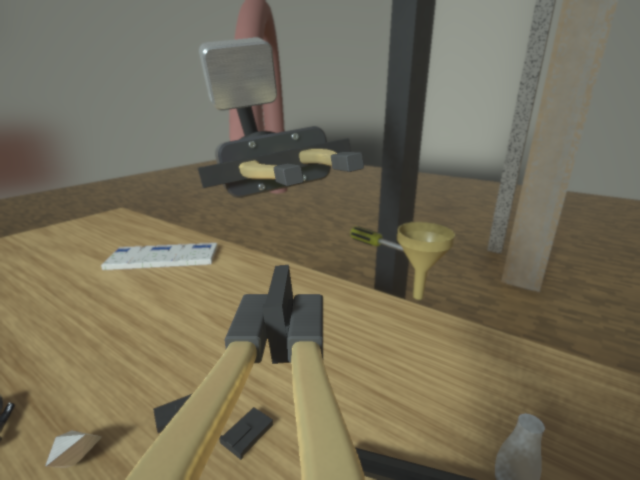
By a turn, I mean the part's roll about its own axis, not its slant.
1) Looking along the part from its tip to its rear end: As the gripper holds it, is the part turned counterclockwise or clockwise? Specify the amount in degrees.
clockwise, 5 deg
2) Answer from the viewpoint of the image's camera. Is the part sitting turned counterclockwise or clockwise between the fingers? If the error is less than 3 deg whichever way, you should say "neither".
counterclockwise
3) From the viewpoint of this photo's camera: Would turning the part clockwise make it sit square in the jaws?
yes
